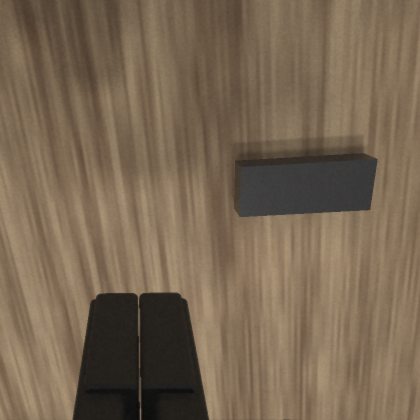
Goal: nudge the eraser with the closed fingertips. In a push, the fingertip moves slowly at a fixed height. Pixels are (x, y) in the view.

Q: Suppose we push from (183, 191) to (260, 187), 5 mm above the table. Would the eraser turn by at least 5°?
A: No.
